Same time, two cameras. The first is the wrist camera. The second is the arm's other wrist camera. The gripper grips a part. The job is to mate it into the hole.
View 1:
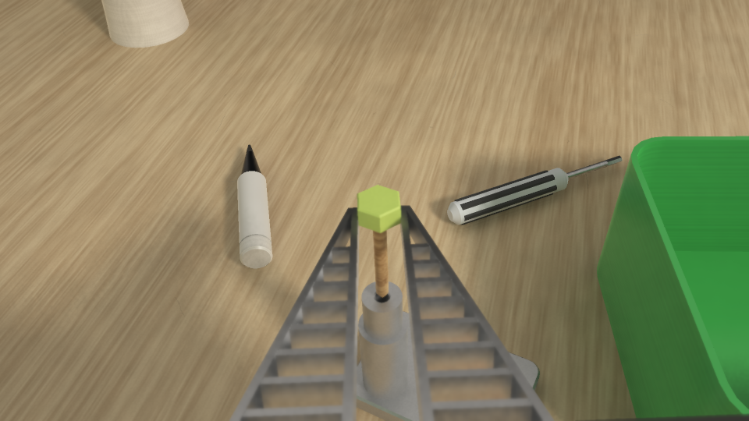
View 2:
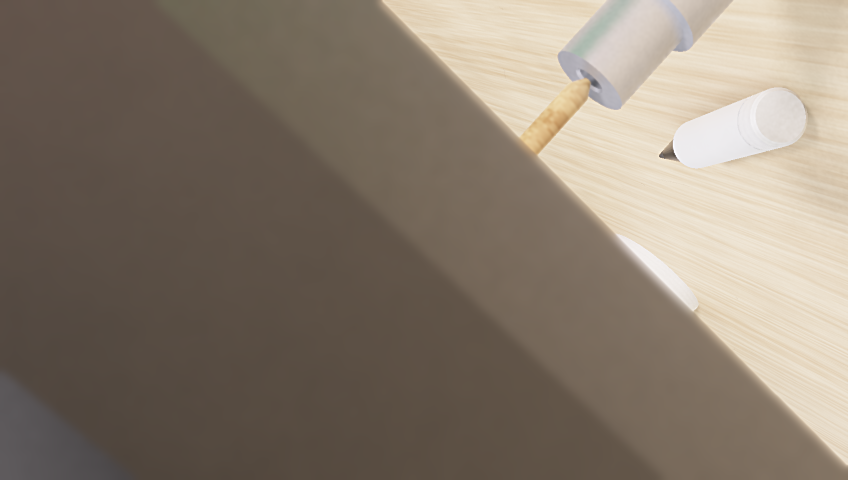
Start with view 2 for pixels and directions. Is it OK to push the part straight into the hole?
Yes. It's lined up and straight, so guide it straight in.
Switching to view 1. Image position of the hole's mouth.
(381, 296)
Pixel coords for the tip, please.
(382, 295)
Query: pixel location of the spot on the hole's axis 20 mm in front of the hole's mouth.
(380, 257)
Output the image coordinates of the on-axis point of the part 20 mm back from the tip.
(380, 256)
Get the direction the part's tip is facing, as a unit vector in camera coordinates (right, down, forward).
[0.03, 0.73, 0.69]
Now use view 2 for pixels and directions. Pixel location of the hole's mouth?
(589, 80)
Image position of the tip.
(587, 80)
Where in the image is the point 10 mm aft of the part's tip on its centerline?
(549, 123)
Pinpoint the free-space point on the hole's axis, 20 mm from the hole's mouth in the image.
(511, 166)
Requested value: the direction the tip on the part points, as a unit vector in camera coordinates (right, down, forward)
[0.67, -0.74, 0.08]
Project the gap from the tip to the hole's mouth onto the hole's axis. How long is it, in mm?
0.2 mm
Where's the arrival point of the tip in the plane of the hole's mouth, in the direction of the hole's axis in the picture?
(588, 80)
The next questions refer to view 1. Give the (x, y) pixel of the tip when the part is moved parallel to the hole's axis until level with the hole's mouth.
(382, 296)
